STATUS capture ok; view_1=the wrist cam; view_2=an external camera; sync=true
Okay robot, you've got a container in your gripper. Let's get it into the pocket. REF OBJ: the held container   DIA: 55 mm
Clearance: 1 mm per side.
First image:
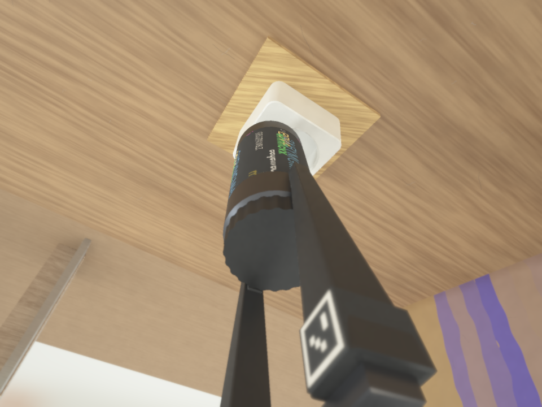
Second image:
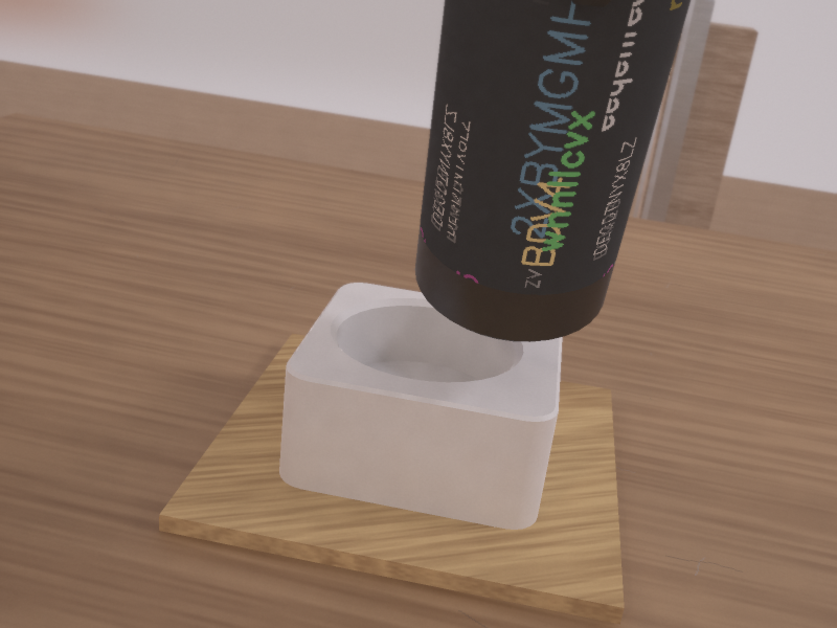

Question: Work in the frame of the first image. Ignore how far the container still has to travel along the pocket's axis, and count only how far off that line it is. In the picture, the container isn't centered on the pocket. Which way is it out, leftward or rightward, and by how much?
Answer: Leftward, 15.3 mm
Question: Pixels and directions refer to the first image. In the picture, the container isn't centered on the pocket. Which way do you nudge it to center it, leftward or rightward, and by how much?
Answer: Rightward, 15.3 mm
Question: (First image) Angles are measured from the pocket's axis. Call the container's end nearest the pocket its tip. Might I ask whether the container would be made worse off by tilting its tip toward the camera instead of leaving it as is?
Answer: No
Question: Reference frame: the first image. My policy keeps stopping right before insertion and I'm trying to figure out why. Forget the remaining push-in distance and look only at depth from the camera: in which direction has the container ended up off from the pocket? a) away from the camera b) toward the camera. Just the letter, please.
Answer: b
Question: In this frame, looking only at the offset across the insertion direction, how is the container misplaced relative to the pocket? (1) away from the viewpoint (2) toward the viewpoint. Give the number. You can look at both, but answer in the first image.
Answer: 2
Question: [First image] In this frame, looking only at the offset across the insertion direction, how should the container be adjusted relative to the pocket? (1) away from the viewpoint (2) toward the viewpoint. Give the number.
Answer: 1
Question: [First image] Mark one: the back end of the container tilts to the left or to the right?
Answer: right
